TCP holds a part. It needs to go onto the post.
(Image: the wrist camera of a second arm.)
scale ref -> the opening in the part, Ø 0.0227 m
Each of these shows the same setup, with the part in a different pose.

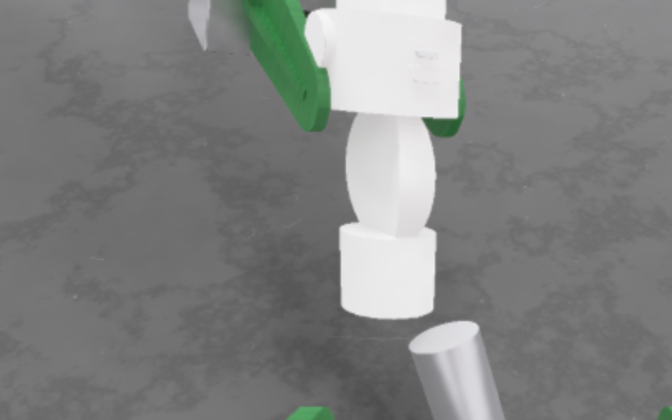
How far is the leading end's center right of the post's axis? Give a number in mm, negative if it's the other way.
-13.4

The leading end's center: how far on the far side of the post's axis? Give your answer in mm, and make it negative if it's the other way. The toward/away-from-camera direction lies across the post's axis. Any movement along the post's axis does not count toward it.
26.2
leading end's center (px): [387, 306]

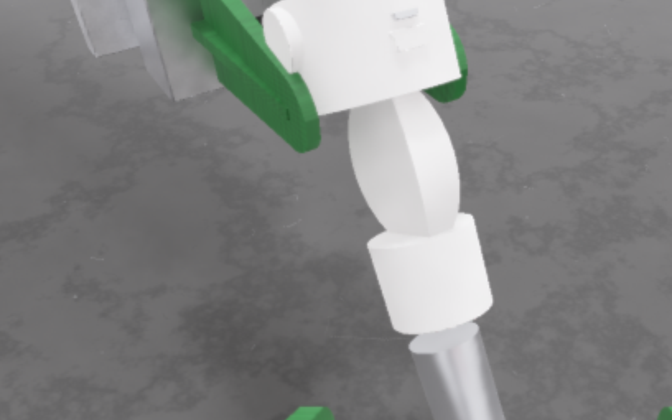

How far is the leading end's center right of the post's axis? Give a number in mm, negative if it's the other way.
1.8

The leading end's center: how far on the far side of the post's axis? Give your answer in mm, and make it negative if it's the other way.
-4.6
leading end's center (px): [442, 313]

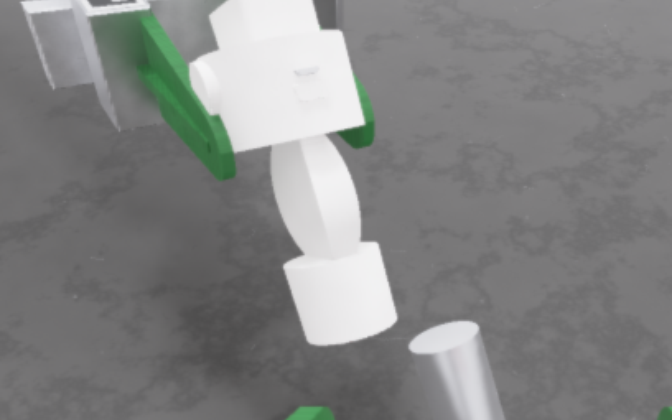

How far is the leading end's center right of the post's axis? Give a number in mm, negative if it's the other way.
-25.6

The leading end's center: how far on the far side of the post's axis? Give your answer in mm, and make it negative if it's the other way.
23.3
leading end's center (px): [352, 329]

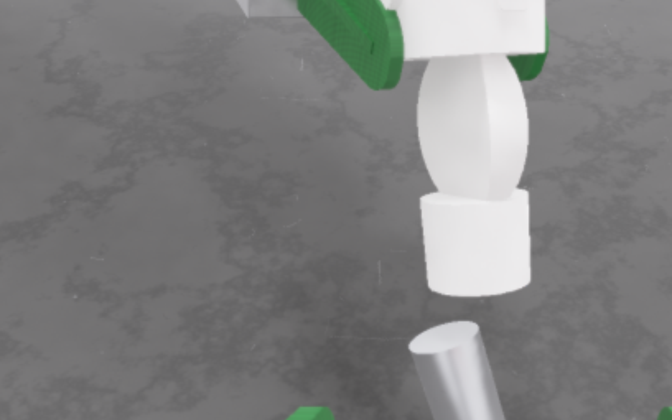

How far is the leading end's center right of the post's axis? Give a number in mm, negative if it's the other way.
14.5
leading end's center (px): [479, 282]

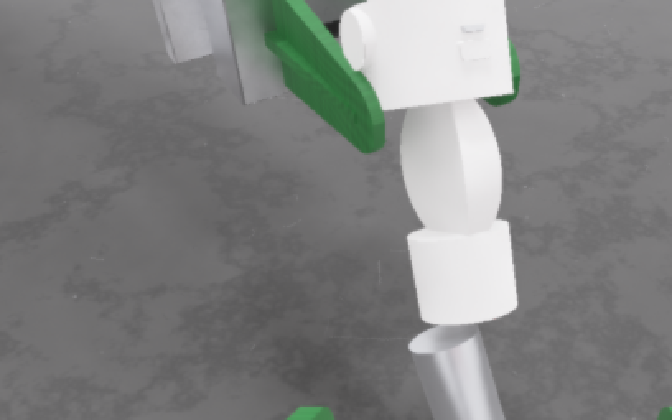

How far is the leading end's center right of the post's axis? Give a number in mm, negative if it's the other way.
9.6

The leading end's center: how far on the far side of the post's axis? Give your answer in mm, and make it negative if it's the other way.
6.4
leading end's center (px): [469, 310]

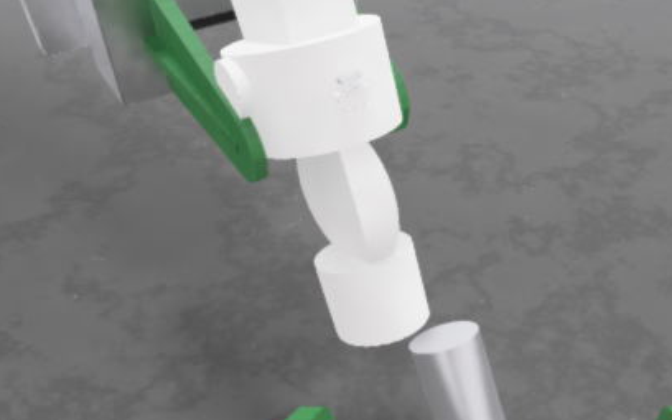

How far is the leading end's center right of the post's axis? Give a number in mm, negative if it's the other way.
-16.0

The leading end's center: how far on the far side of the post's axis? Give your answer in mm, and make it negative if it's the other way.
17.6
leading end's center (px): [383, 322]
